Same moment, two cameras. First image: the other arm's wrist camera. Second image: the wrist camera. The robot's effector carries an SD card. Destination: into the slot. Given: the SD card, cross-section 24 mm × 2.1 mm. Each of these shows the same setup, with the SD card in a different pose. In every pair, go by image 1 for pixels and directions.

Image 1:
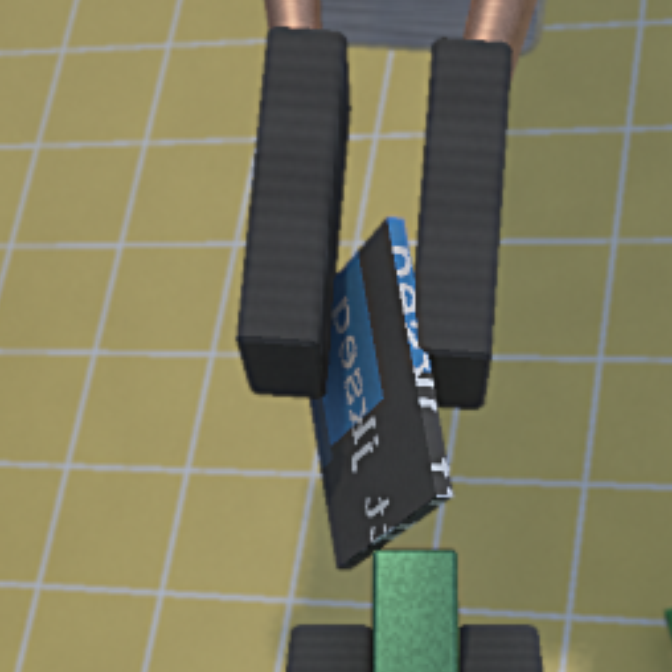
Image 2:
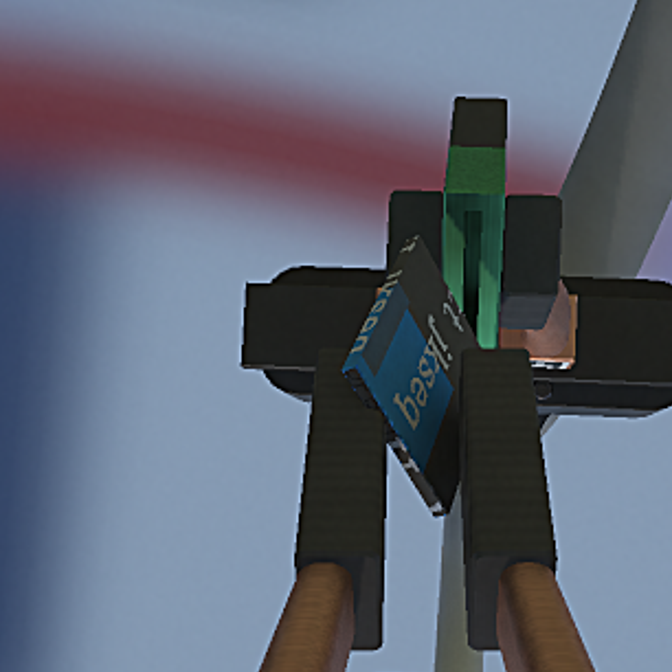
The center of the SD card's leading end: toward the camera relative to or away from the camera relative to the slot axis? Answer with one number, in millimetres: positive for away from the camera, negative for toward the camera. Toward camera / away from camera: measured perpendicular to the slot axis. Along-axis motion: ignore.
-0.3
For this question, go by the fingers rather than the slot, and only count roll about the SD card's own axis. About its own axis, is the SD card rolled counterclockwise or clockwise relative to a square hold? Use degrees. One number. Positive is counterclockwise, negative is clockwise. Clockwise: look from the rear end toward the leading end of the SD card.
28
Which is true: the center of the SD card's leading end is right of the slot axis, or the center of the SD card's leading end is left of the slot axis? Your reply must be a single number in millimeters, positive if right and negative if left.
-2.5
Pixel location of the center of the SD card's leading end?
(391, 536)
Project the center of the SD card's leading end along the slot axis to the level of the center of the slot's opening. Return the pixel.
(391, 585)
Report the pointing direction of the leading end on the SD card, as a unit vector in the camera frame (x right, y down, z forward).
[0.16, 0.97, -0.18]

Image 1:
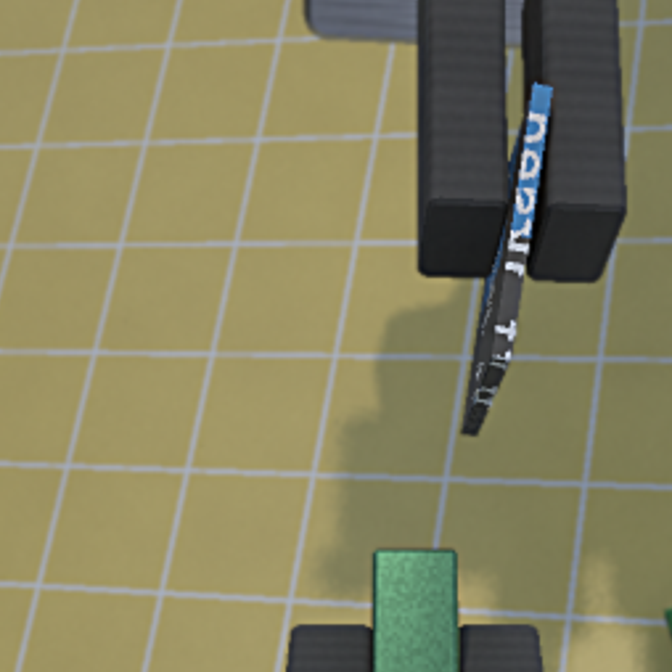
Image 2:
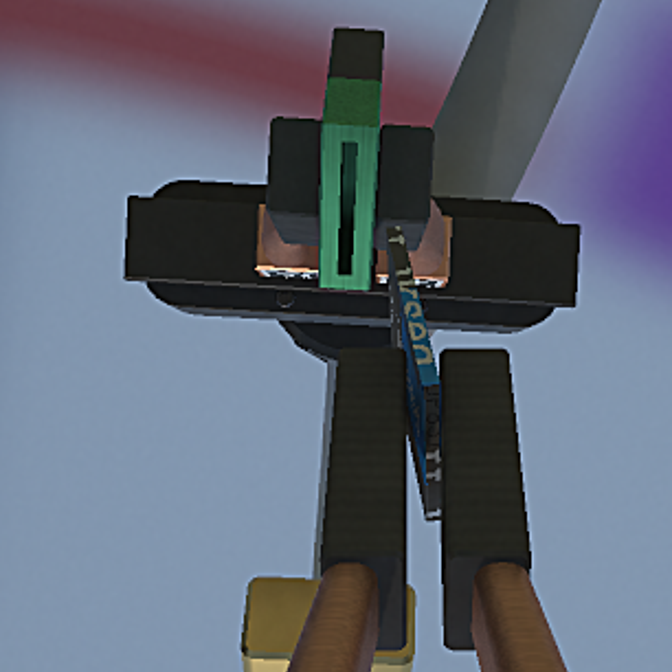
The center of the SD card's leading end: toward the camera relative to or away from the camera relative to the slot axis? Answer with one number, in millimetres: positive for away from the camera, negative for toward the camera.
0.8
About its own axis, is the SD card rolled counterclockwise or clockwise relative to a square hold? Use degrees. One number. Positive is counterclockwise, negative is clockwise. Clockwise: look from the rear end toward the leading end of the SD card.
1
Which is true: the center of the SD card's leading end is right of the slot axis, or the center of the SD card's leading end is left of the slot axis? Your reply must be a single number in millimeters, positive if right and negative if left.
7.9
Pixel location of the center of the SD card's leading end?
(484, 400)
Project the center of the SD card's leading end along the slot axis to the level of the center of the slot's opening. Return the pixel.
(486, 587)
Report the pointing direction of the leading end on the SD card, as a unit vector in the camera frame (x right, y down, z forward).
[-0.15, 0.97, -0.17]

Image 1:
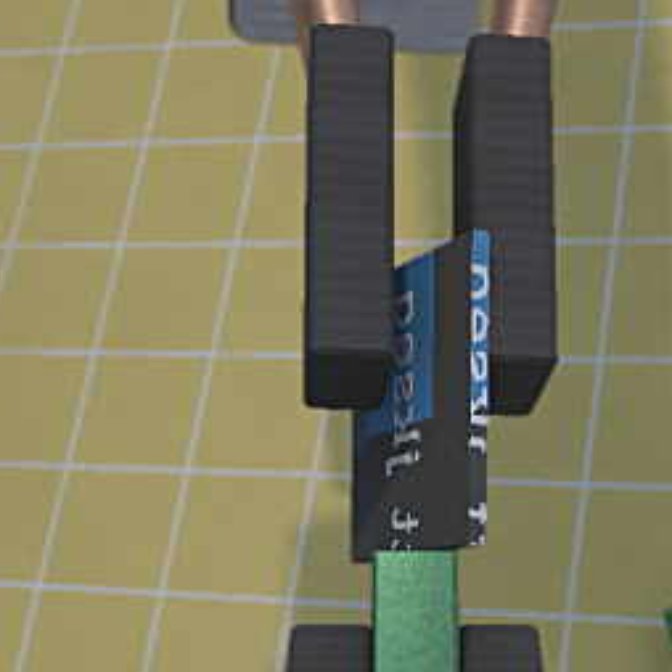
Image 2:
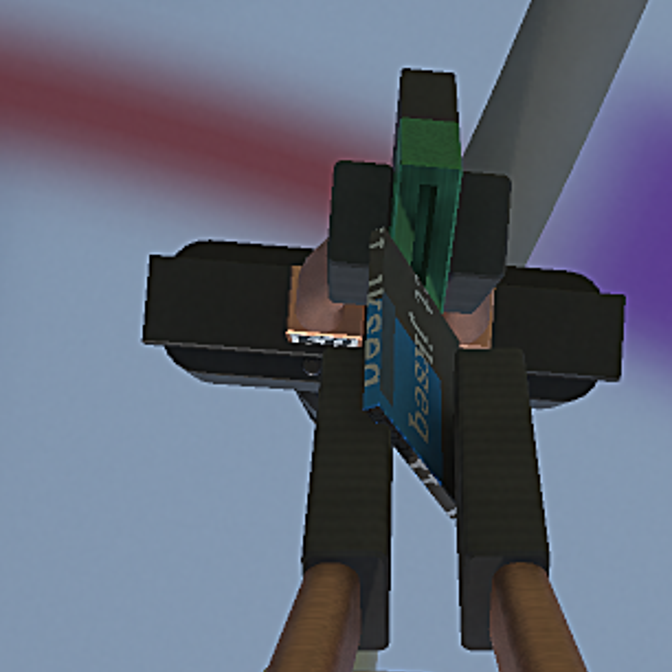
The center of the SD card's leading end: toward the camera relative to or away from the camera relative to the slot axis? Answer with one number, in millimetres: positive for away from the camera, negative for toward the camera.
-2.6
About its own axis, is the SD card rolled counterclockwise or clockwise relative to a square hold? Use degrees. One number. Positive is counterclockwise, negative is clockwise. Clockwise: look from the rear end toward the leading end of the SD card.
26
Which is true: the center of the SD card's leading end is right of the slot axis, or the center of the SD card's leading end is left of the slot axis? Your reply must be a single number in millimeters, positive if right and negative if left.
0.0
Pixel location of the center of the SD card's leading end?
(413, 555)
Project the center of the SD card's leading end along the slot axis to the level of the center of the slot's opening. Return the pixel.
(413, 580)
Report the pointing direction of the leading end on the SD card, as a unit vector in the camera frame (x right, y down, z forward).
[-0.01, 1.00, -0.01]
